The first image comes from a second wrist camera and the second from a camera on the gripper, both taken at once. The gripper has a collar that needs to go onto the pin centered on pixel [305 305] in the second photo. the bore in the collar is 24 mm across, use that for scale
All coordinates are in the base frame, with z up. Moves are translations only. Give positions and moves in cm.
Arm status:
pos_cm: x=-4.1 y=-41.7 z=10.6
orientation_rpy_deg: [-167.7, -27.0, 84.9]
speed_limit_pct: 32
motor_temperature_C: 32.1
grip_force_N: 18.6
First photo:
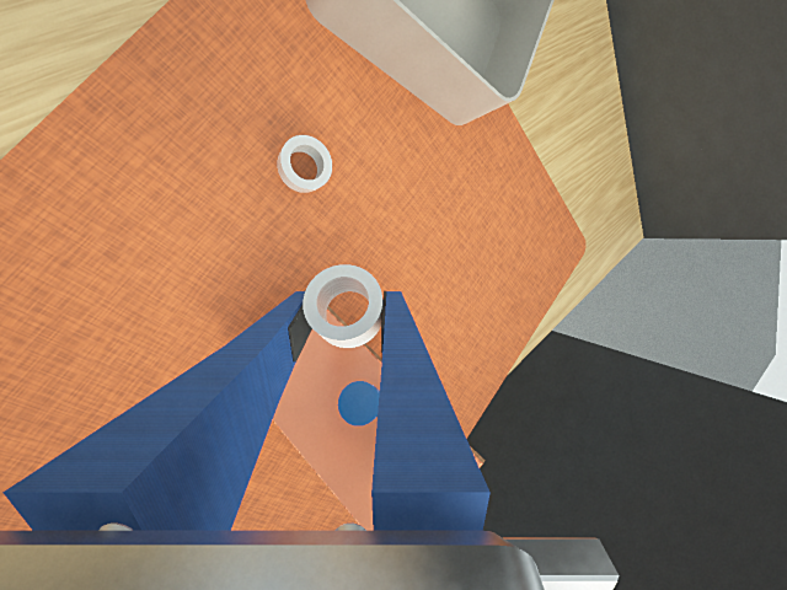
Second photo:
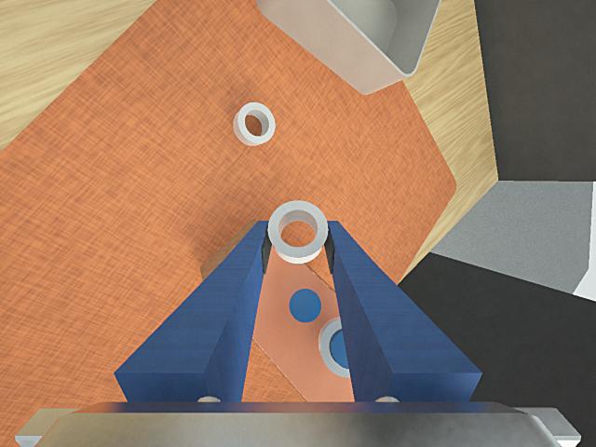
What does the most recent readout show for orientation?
[-167.7, -27.0, 84.9]
